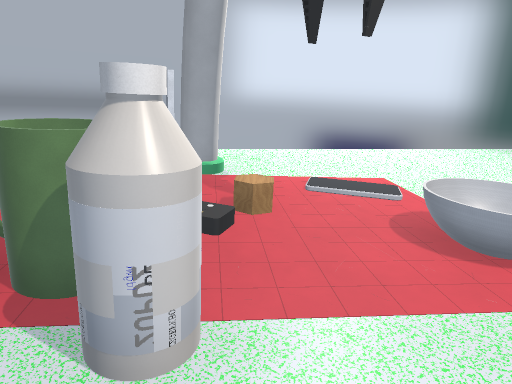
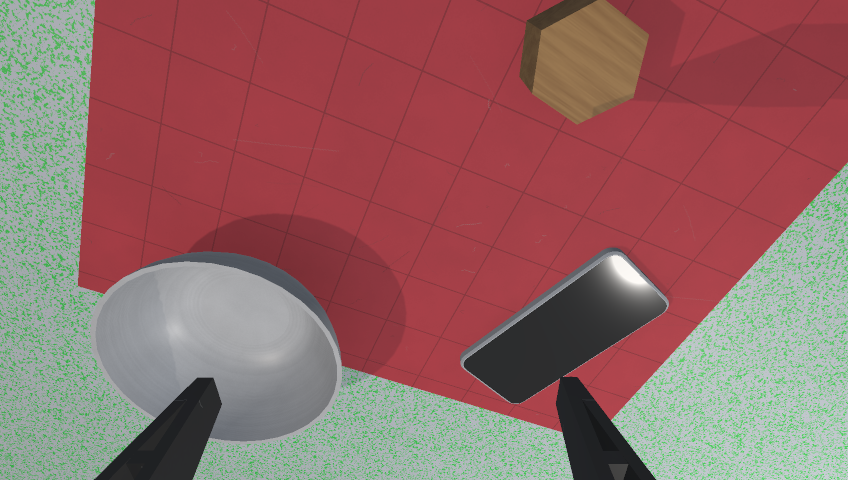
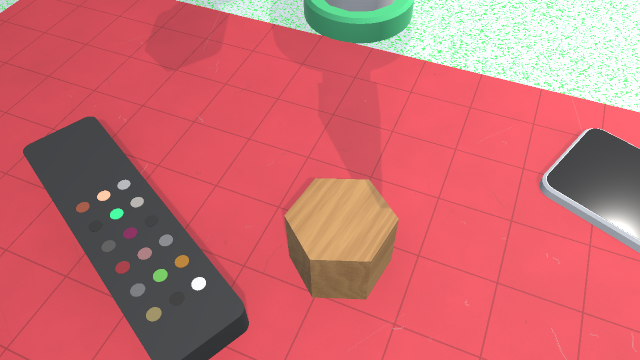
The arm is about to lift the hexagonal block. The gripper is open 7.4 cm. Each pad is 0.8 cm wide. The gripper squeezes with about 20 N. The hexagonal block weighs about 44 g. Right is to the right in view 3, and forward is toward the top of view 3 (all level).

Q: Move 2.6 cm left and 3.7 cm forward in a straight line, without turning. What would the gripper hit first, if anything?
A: Nothing
